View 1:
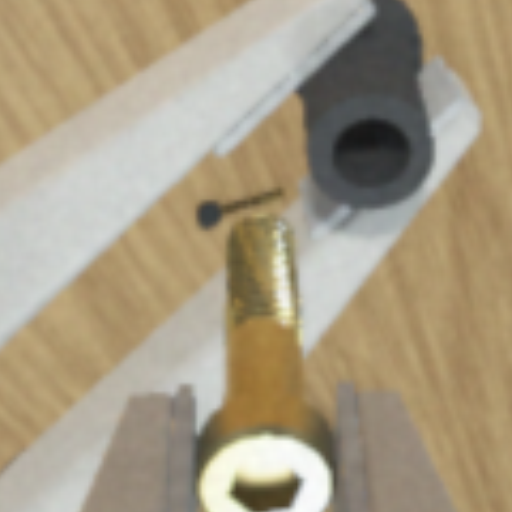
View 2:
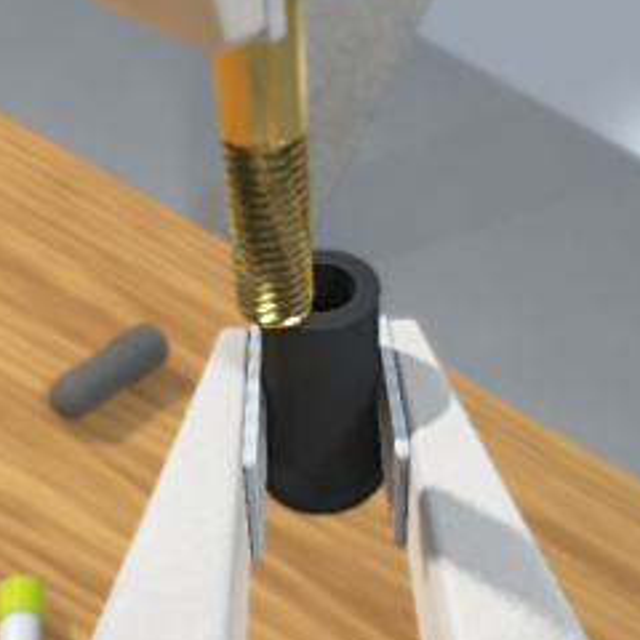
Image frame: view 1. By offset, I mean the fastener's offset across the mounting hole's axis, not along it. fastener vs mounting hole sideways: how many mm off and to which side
10.1 mm, left
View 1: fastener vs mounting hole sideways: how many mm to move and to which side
10.1 mm, right
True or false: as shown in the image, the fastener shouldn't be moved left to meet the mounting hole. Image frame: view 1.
True
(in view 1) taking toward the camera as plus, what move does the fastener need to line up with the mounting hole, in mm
+3.6 mm
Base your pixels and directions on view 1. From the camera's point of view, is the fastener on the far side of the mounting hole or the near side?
The far side
